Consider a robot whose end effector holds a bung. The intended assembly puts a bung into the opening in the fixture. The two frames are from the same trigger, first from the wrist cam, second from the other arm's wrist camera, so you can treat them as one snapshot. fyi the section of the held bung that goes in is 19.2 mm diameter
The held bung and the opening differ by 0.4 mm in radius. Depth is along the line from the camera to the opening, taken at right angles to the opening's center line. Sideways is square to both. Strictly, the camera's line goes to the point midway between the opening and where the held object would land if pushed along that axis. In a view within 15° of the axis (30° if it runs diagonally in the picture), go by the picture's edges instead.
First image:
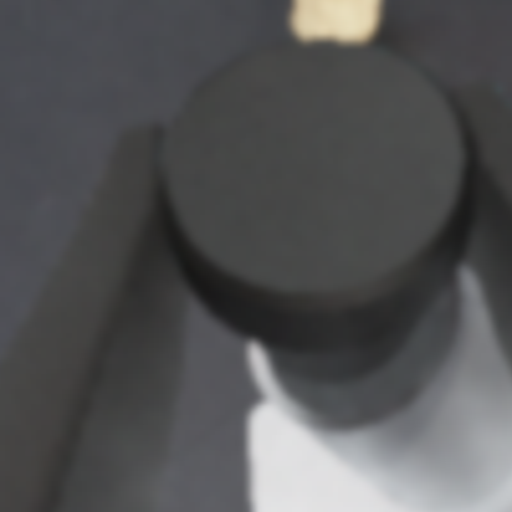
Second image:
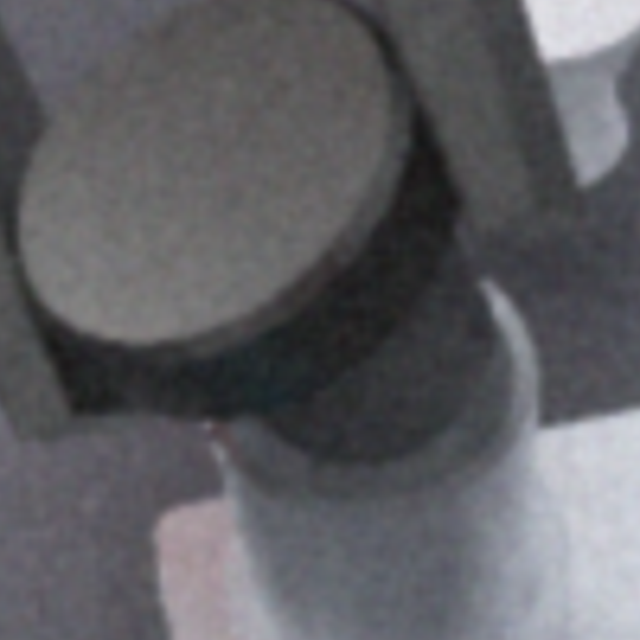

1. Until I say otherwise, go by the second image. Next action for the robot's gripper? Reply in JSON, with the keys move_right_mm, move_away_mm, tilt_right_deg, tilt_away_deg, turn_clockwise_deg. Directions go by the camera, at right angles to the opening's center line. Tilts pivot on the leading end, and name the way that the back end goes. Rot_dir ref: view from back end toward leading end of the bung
{"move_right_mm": -0.8, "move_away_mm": 0.4, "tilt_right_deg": 21, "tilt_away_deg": 1, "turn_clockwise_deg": 0}
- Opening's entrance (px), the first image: (353, 313)
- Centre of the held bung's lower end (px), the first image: (332, 297)
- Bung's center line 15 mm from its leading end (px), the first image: (322, 215)
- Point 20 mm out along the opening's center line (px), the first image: (262, 220)
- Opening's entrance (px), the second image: (370, 379)
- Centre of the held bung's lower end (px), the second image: (378, 354)
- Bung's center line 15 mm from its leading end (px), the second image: (273, 239)
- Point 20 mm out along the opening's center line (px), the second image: (341, 193)
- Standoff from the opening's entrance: 3 mm
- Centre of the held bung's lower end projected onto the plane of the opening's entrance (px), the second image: (382, 382)
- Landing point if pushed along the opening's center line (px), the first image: (345, 311)
